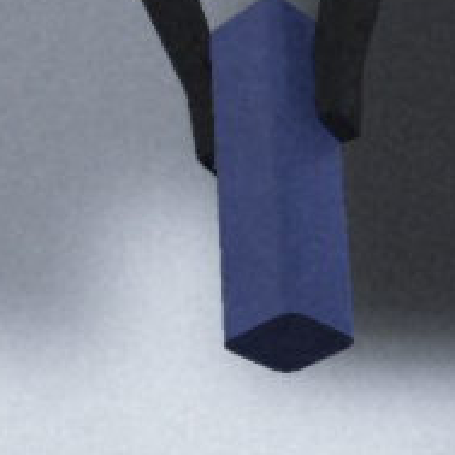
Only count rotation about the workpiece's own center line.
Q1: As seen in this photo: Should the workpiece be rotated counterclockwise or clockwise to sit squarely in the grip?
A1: Clockwise
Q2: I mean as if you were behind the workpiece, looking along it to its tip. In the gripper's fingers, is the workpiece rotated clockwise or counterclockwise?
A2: Clockwise
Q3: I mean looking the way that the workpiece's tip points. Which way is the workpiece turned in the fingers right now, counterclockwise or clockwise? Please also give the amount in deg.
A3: Clockwise, 15 deg
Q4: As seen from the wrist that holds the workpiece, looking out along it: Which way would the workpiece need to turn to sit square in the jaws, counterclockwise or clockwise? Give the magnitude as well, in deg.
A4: Counterclockwise, 15 deg
